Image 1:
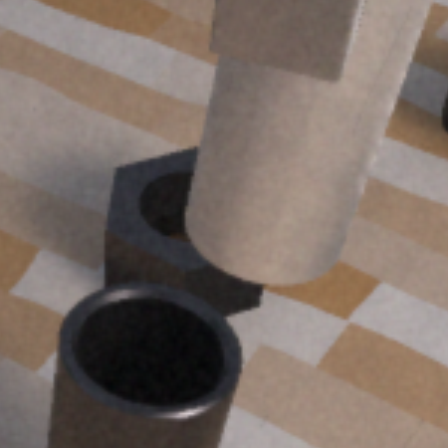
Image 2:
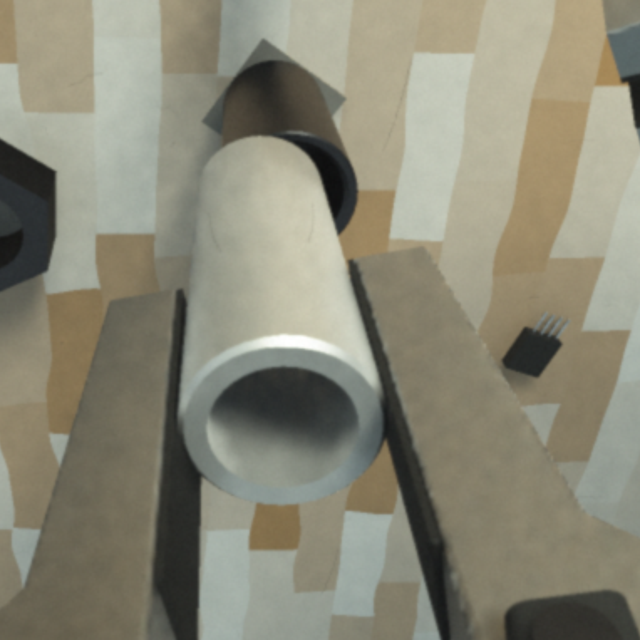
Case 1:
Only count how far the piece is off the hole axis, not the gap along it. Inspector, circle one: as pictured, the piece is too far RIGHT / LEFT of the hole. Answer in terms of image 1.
Right

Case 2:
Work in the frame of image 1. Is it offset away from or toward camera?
Away
